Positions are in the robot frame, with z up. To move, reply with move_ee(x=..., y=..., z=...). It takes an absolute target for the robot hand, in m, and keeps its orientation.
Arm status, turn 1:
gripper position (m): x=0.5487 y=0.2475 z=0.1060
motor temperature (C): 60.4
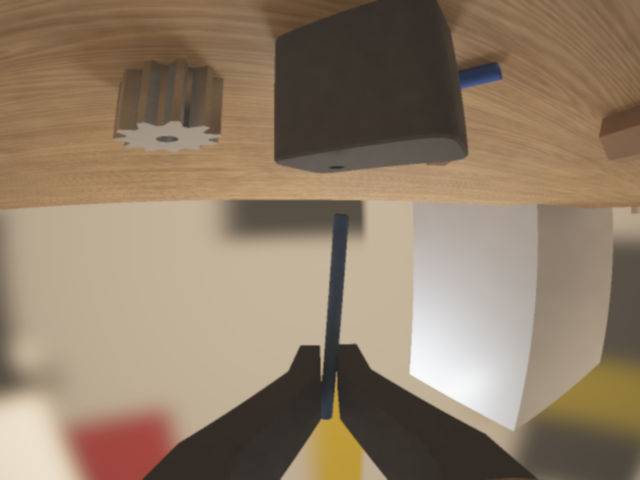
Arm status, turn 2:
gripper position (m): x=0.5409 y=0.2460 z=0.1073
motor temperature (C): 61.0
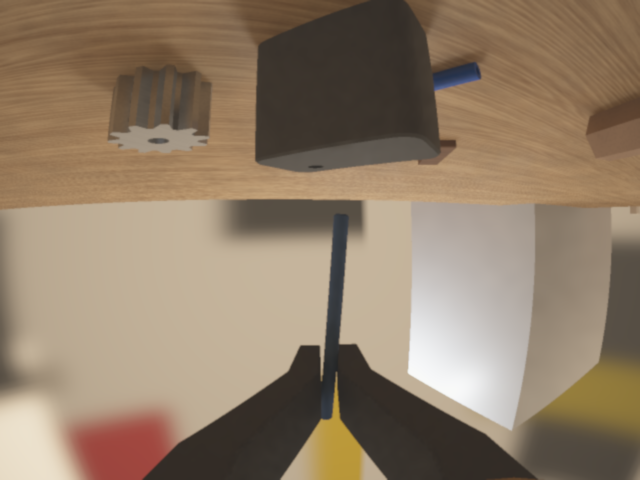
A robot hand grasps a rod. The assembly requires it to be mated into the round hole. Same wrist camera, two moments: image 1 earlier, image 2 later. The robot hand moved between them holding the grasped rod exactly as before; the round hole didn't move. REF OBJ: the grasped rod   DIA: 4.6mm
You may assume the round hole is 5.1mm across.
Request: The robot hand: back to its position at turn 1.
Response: move_ee(x=0.5487, y=0.2475, z=0.1060)
